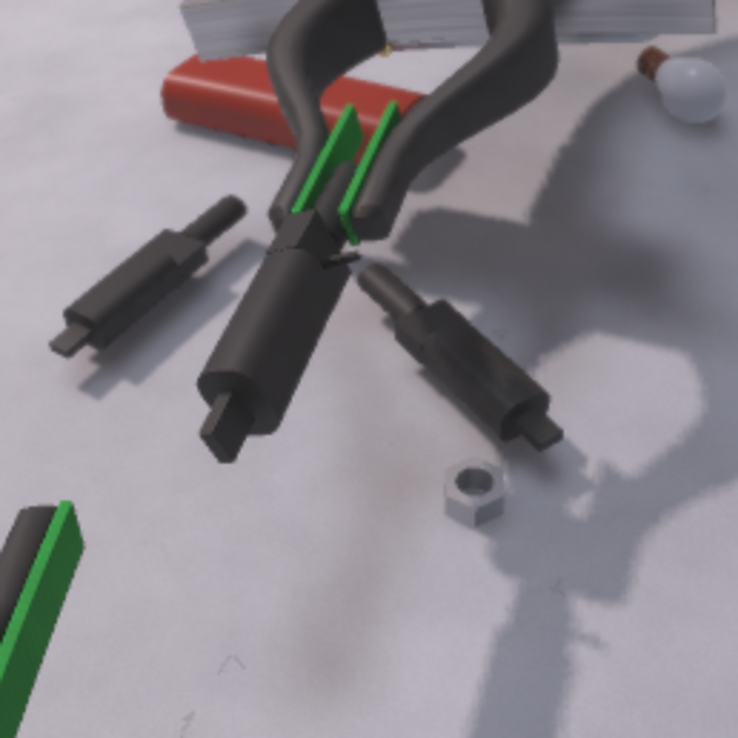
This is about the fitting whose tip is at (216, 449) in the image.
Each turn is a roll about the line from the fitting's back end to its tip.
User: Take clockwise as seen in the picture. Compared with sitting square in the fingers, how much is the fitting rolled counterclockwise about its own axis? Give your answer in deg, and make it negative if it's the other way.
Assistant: 12
